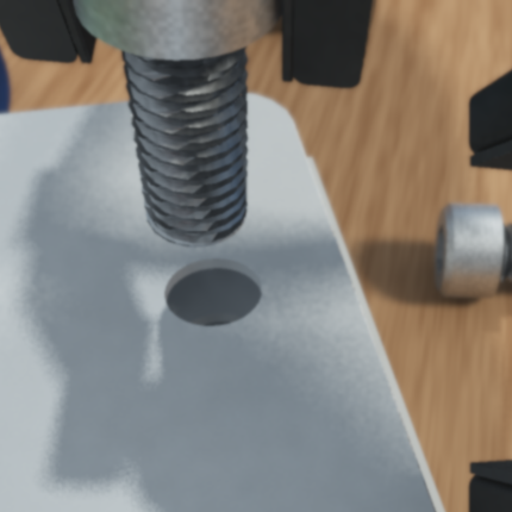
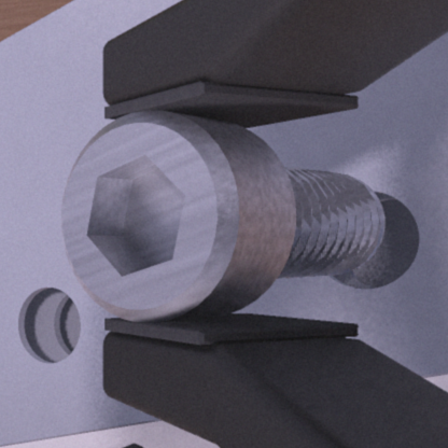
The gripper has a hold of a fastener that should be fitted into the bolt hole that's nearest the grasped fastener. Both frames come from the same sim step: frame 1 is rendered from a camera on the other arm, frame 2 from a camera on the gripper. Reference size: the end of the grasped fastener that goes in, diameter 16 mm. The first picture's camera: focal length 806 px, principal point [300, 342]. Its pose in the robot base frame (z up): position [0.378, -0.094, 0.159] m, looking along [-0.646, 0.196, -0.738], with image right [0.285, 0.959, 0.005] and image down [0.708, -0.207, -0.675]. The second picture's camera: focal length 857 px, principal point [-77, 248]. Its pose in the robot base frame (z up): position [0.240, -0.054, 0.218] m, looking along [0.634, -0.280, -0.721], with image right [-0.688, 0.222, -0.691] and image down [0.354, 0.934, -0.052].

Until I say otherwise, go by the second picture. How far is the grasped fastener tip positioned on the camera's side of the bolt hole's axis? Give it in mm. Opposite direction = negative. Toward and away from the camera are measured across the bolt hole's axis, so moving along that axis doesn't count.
0
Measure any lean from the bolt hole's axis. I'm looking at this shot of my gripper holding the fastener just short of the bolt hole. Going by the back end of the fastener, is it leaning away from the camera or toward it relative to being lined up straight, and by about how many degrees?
Away from the camera, 6°
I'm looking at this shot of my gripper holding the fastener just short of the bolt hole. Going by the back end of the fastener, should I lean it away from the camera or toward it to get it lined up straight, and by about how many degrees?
Toward the camera, 6°
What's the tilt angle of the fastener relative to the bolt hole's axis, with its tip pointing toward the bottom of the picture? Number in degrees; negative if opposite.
-4
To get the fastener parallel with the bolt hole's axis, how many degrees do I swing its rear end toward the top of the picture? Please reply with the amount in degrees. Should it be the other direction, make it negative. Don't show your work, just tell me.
4
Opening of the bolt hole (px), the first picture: [213, 290]
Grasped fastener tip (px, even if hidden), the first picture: [197, 212]
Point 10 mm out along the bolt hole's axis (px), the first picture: [208, 245]
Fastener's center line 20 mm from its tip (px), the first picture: [189, 106]
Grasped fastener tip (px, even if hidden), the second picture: [333, 224]
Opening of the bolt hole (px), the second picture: [363, 239]
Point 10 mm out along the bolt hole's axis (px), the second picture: [343, 236]
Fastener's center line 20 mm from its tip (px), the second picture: [265, 221]
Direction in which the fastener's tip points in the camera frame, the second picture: [0.77, 0.00, 0.64]
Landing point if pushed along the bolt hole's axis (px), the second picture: [367, 231]
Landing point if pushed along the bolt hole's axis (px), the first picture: [205, 288]
